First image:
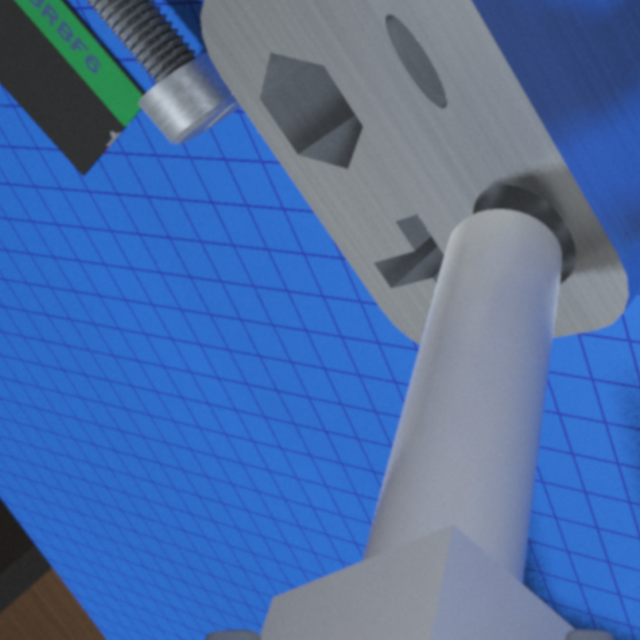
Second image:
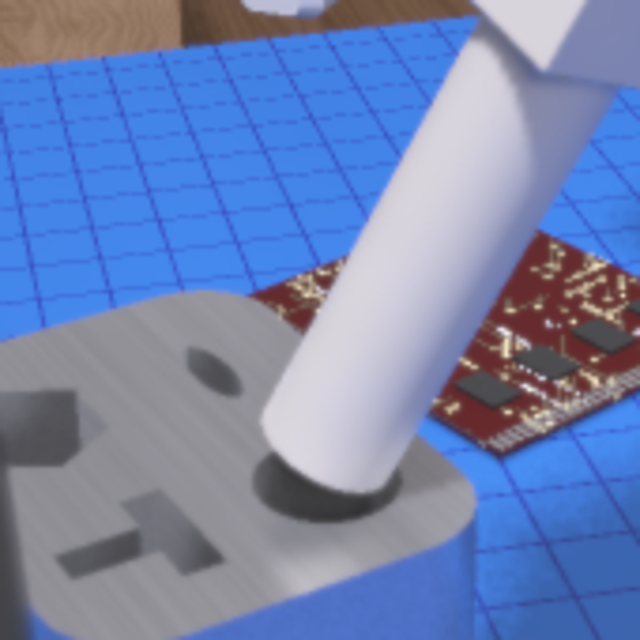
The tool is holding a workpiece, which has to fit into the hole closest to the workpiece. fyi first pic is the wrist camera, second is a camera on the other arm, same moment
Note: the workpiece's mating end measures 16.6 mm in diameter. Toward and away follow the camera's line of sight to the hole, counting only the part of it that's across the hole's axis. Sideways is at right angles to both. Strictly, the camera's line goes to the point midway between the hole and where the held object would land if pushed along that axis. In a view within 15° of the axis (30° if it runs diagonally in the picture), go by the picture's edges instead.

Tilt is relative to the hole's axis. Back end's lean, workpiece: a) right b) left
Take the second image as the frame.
a
